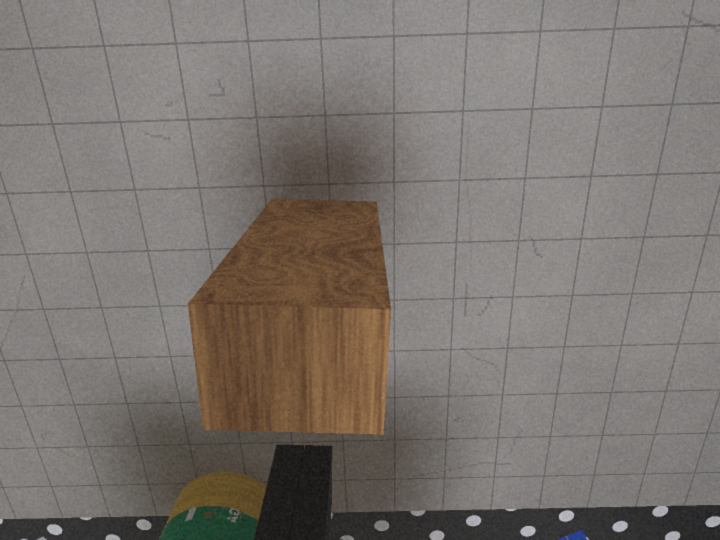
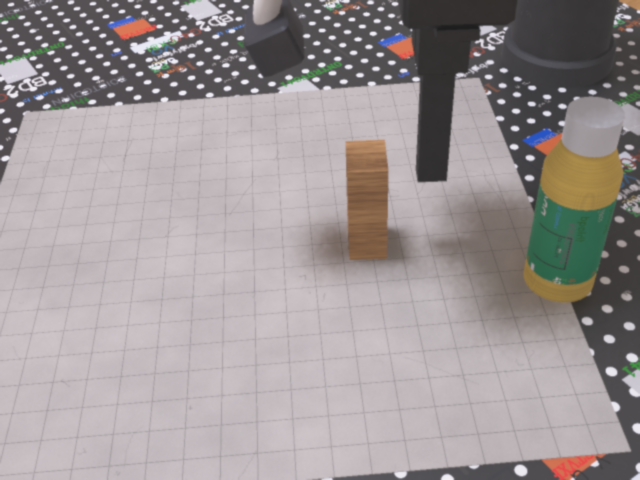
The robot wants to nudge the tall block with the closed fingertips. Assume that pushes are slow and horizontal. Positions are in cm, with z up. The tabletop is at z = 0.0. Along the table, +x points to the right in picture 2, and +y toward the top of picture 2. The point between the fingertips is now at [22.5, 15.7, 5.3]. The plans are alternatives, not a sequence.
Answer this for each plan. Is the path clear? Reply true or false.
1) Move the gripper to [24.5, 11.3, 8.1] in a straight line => true
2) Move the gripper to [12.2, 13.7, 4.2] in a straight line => false
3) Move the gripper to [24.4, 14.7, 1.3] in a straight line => true
